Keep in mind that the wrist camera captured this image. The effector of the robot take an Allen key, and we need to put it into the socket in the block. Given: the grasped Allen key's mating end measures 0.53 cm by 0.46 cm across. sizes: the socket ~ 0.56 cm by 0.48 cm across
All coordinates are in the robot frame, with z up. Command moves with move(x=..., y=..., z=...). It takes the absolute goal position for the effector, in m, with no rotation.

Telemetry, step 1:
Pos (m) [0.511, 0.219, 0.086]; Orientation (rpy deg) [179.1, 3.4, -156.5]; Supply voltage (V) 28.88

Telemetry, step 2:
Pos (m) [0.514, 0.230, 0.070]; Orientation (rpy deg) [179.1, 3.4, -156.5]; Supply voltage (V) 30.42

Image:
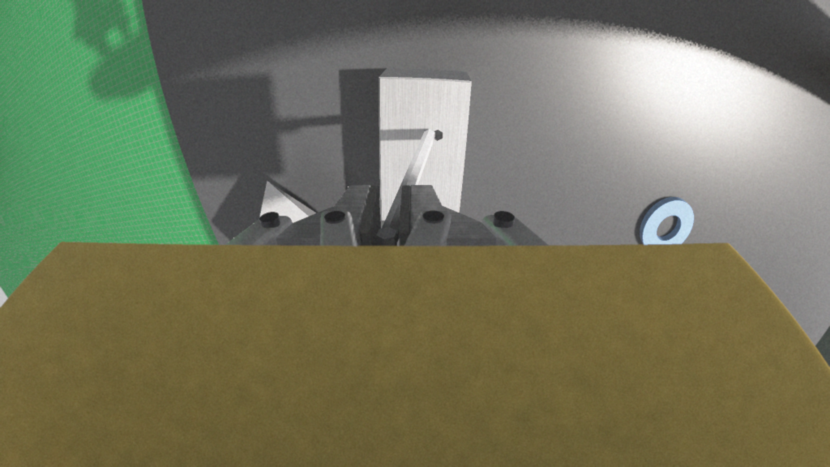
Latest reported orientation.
[179.1, 3.4, -156.5]
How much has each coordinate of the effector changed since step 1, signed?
[0.003, 0.011, -0.016]
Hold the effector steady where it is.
move(x=0.514, y=0.230, z=0.070)
